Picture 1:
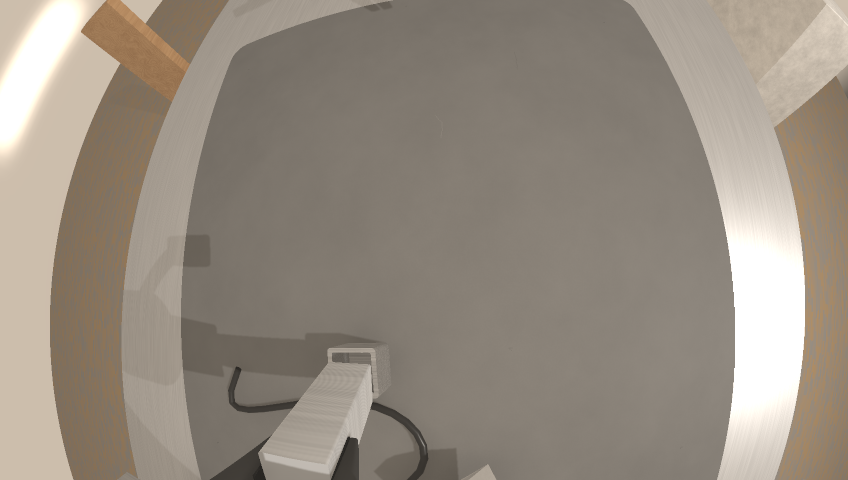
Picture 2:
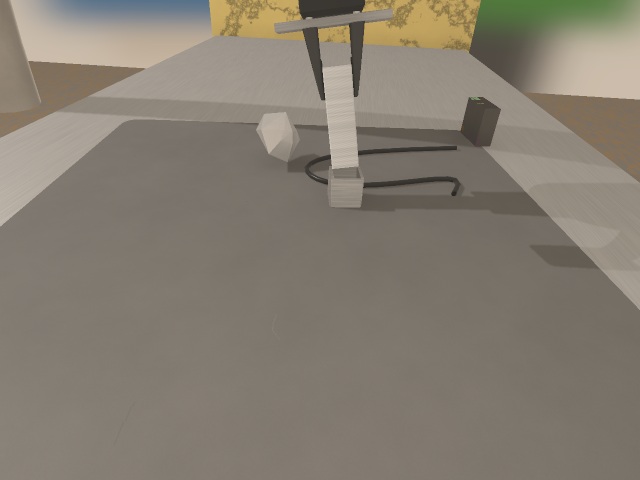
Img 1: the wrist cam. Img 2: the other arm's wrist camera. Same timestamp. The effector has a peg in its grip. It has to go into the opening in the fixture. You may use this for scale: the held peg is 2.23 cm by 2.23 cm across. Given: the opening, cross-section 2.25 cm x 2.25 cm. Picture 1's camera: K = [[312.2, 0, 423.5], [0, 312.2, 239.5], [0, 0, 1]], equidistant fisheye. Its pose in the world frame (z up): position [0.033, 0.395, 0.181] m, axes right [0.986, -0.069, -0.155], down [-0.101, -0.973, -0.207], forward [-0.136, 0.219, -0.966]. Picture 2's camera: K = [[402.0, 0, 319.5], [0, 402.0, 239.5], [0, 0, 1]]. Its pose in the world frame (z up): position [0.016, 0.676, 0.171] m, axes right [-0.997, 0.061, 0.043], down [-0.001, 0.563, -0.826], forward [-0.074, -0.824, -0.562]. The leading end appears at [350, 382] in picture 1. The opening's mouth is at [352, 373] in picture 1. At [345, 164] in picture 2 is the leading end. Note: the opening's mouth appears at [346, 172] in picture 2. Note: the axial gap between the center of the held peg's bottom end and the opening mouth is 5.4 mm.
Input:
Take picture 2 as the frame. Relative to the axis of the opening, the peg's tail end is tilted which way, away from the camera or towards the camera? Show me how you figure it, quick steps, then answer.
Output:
If it were straight, the peg would be seen about 67° from end-on
It's seen about 78° from end-on
Its tail end leans 78 - 67 = 11° away from the camera, so its leading end points towards the camera
So: away

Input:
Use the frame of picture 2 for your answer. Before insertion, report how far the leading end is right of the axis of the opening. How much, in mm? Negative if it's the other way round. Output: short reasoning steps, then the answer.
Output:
Leading end at [345, 164], opening at [346, 172]
Gap along the axis ≈ 5.4 mm
Pushed straight in, it lands at [344, 170]
Its miss has a component of 1.6 px left
Scale that way ≈ 1.17 px/mm
Offset = 1.6 / 1.17 = 1.4 mm
So: -1.4

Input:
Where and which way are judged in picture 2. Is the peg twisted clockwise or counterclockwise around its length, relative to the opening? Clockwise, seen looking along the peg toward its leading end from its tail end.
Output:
clockwise

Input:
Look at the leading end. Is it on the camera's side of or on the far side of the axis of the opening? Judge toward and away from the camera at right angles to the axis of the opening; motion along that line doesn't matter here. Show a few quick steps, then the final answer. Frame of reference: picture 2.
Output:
Picture 2: leading end at [345, 164], opening at [346, 172]
Picture 1: leading end at [350, 382], opening at [352, 373]
Let g be the gap along the axis, d the offset away from picture 2's camera, and s the offset to the right in picture 2
s ≈ -1.4 mm
In picture 2 it looks 6.5 mm out along the axis: 0.91 g + 0.41 d = 6.5
In picture 1 it looks 3.9 mm across the axis (down is positive): 0.82 d - 0.57 s = 3.9
Solving: g = 5.4 mm, d = 3.8 mm
So: far side

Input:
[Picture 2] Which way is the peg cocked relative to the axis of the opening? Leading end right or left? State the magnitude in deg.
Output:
right, 10°
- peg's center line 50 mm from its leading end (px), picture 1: [322, 437]
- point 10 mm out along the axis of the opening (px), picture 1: [344, 376]
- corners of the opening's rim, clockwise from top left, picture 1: [331, 352], [370, 352], [374, 393], [335, 392]
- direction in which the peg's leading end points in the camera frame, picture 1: [0.00, 0.00, 1.00]
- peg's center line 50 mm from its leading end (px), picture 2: [339, 103]
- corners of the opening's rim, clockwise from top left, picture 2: [331, 167], [357, 167], [361, 178], [334, 178]
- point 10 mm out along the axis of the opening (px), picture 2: [347, 161]
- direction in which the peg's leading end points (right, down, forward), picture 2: [0.11, 0.92, 0.37]
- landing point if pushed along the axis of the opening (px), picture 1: [354, 380]
